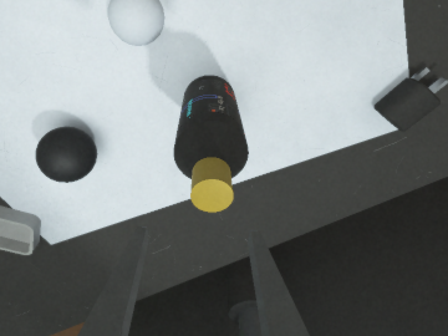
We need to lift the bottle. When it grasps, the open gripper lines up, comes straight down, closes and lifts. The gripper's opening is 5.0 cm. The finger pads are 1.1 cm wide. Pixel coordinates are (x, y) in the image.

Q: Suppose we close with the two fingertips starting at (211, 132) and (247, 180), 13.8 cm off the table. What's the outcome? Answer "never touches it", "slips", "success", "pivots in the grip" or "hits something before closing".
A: slips
